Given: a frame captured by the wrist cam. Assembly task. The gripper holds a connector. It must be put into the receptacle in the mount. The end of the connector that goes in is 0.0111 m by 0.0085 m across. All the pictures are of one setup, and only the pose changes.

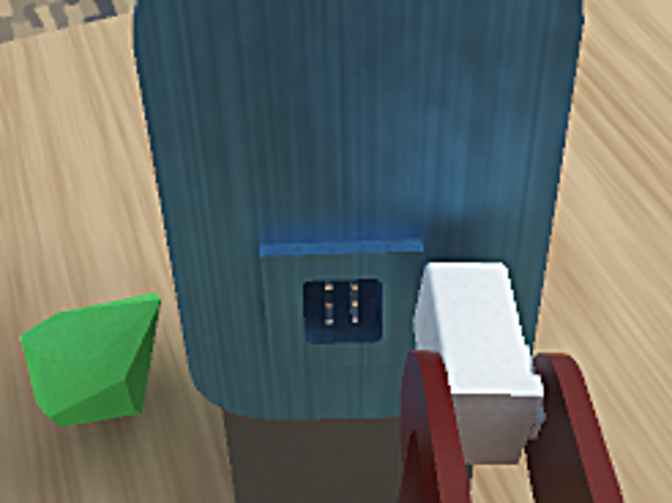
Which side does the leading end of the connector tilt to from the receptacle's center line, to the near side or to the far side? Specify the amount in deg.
near side, 2°
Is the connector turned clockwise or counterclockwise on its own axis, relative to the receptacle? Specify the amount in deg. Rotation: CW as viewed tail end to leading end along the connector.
clockwise, 6°
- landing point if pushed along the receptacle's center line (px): (454, 275)
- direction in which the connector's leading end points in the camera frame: [0.01, -0.65, 0.76]
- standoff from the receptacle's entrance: 2.5 mm

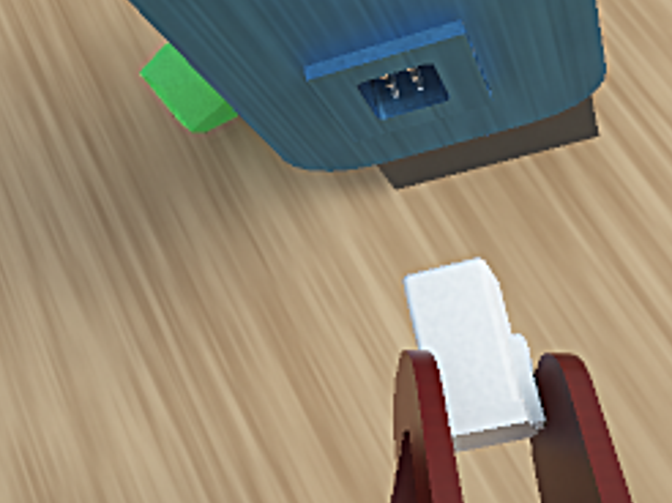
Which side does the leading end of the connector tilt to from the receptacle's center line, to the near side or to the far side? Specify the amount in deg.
0°
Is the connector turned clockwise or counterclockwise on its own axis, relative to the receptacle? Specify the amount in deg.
0°
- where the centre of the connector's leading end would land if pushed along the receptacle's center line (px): (405, 92)
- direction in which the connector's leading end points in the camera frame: [-0.14, -0.87, 0.47]
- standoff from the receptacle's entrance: 22.1 mm

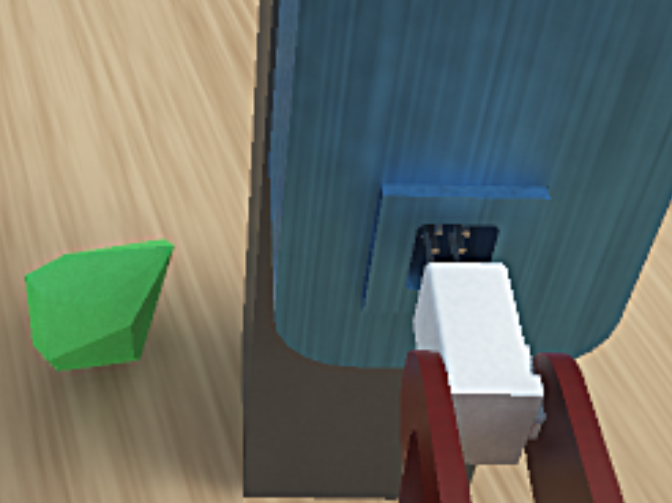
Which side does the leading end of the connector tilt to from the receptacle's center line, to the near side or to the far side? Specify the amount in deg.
0°
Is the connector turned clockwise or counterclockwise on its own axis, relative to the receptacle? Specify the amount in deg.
0°
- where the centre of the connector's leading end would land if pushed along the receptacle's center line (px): (451, 258)
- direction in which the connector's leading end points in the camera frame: [0.01, -0.65, 0.76]
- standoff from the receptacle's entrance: 4.8 mm

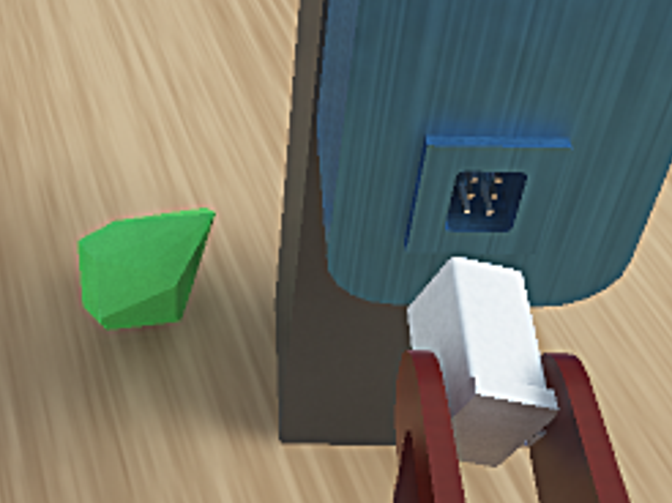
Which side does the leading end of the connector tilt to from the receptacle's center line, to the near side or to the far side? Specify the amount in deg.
near side, 3°
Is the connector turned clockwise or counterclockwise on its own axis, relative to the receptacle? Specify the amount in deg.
clockwise, 18°
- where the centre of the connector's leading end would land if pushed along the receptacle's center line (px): (435, 150)
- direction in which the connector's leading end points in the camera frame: [0.01, -0.70, 0.71]
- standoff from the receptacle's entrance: 21.0 mm

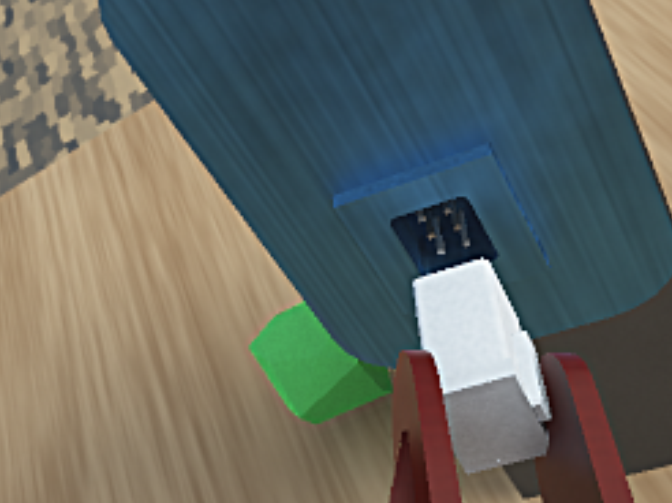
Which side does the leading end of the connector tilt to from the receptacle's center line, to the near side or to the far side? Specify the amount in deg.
far side, 5°
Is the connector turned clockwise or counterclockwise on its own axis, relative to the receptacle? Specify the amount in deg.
clockwise, 1°
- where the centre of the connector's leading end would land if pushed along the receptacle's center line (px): (458, 264)
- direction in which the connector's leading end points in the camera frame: [0.04, -0.57, 0.82]
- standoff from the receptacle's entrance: 4.9 mm

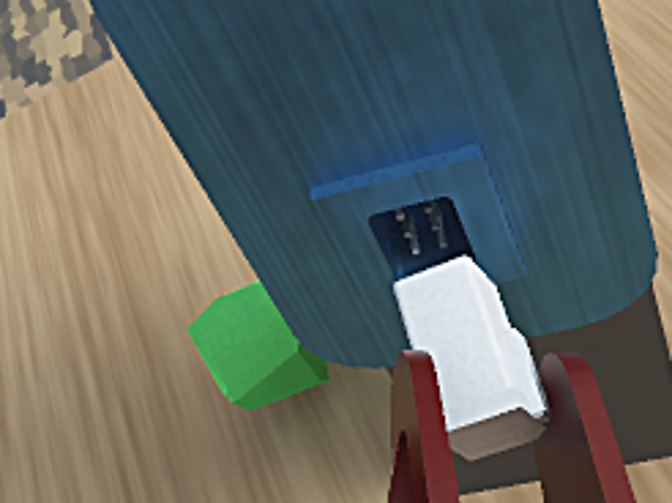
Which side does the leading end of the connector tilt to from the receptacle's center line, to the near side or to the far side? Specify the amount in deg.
near side, 15°
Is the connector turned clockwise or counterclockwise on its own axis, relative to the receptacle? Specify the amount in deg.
counterclockwise, 7°
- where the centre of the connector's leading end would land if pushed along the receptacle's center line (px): (442, 270)
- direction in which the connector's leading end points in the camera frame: [-0.18, -0.79, 0.59]
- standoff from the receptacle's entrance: 1.8 mm

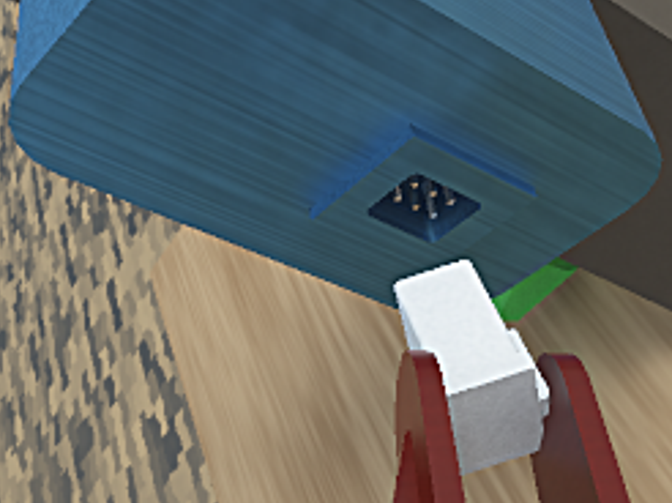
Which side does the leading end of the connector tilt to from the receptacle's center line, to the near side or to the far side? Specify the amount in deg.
far side, 10°
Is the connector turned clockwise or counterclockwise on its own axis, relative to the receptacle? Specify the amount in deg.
clockwise, 40°
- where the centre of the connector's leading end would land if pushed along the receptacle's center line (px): (413, 205)
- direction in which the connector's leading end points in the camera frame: [-0.18, -0.52, 0.83]
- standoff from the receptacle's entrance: 13.6 mm

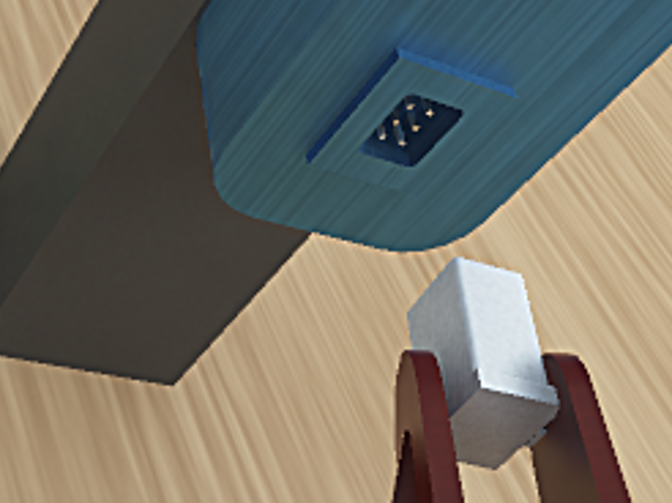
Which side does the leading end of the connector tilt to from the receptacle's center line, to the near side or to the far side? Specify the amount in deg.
far side, 6°
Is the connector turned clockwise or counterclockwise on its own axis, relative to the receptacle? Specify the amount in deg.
counterclockwise, 7°
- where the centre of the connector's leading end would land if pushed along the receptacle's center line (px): (411, 131)
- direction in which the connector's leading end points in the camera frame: [0.01, -0.65, 0.76]
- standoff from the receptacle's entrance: 23.7 mm
